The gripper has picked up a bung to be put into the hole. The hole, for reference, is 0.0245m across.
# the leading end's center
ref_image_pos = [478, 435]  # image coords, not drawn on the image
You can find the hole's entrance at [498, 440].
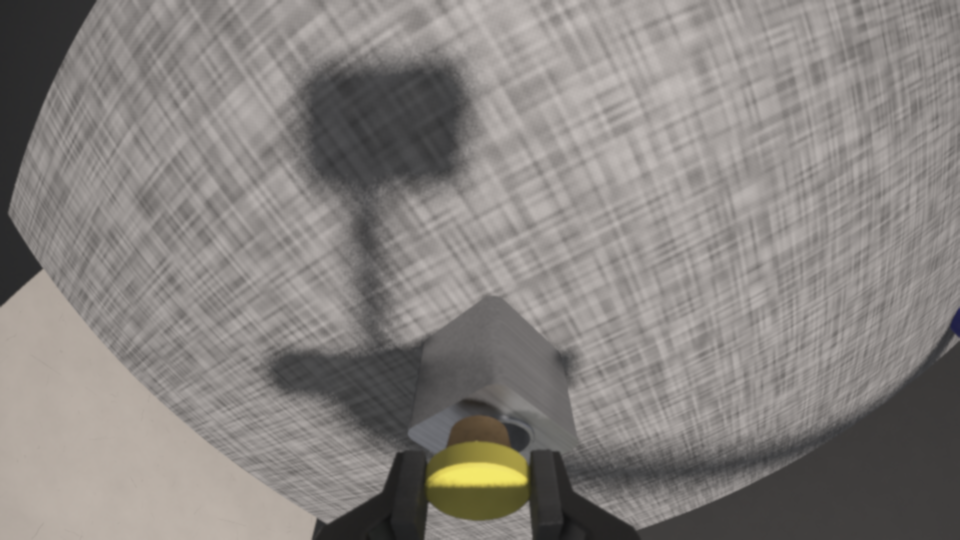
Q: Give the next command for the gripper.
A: Swing the bung's tail end 6.5° away from the viewer, pivoting on its leading end. Shift the bung 7 mm to the right and 12 mm away from the viewer. Then guide it straight in.
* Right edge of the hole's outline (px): [530, 440]
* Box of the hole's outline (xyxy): [466, 422, 530, 457]
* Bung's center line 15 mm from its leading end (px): [478, 468]
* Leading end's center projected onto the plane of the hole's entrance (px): [478, 423]
